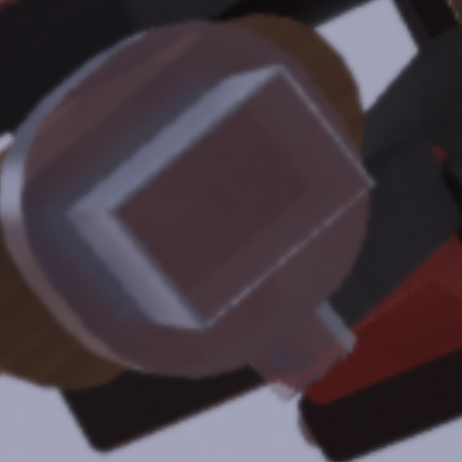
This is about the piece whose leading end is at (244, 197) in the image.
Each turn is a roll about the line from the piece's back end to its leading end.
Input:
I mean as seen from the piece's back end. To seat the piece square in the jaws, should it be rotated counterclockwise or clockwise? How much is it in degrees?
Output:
counterclockwise, 10.0 deg
